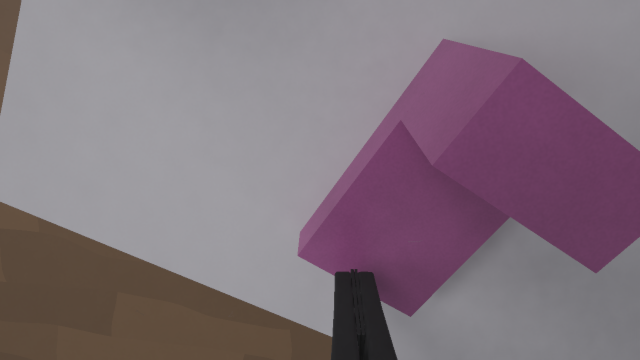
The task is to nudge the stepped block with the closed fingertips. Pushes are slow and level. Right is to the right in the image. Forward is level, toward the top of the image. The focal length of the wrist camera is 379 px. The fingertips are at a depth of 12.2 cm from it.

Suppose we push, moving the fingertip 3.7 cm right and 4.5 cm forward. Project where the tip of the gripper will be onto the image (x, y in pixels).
[496, 155]

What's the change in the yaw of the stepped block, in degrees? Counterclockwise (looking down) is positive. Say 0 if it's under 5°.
0
